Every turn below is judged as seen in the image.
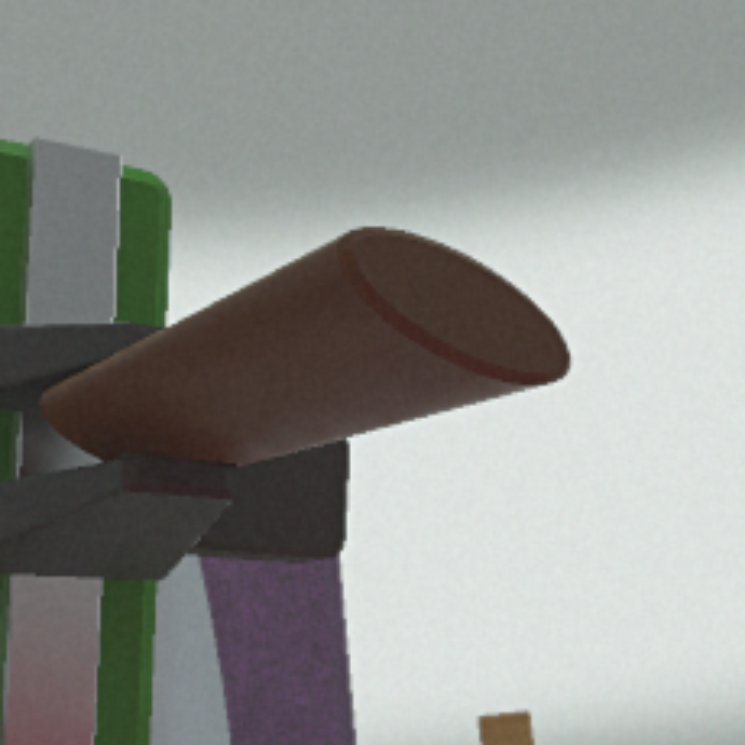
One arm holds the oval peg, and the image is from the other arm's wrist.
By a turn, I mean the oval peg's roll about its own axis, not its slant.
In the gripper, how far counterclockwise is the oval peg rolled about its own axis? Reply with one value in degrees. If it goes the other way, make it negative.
-16
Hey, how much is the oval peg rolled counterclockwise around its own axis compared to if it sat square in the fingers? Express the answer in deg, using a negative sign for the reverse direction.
-16
